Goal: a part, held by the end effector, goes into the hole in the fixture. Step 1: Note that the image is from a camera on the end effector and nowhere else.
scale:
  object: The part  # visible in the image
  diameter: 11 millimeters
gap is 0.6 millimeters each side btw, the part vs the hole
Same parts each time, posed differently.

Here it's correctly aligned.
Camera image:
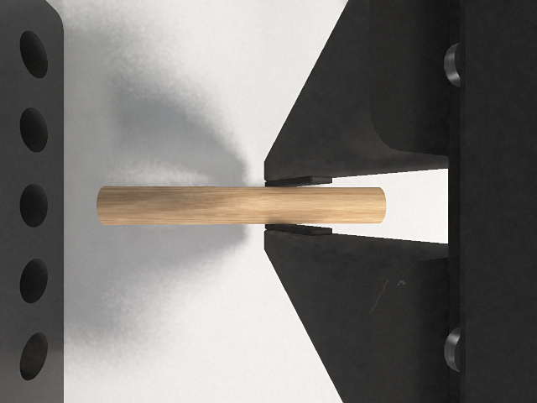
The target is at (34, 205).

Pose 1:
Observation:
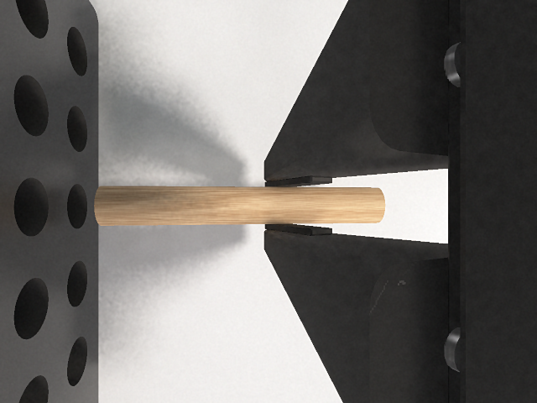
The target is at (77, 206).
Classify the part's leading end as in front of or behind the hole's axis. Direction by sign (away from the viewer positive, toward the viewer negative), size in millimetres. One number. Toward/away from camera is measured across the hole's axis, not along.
0
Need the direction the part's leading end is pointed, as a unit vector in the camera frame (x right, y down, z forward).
[-0.99, 0.00, -0.14]

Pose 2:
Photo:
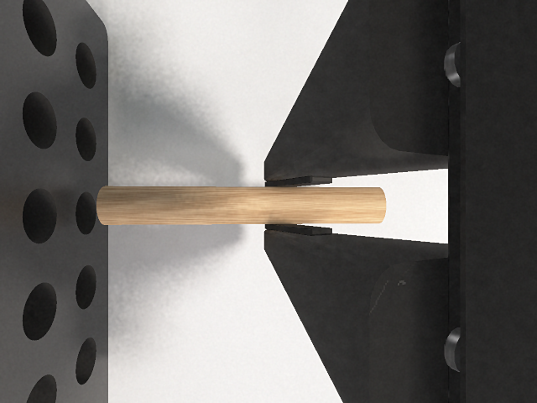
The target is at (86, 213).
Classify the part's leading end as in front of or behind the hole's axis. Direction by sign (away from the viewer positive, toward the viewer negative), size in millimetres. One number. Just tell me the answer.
-1
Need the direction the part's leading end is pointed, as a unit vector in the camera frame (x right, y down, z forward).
[-1.00, 0.00, -0.08]

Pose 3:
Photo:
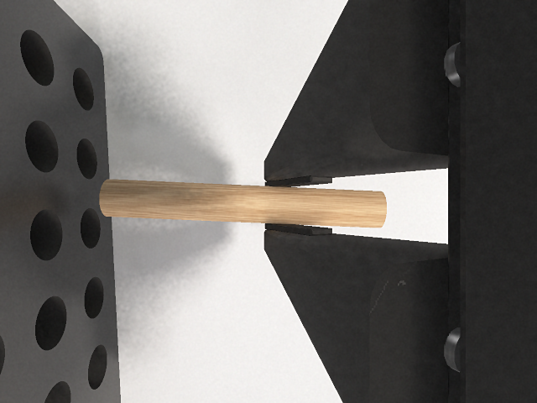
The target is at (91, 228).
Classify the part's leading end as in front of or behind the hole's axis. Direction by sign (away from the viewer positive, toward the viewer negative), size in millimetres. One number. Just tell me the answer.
-4
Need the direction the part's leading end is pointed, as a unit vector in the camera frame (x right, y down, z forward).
[-1.00, -0.04, -0.02]

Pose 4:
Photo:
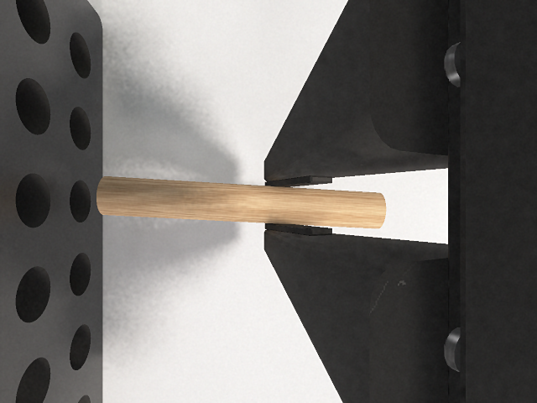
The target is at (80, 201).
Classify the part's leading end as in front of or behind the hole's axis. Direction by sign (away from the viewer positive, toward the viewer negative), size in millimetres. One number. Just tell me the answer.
-2
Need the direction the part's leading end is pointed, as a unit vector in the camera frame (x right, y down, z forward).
[-1.00, -0.06, -0.08]
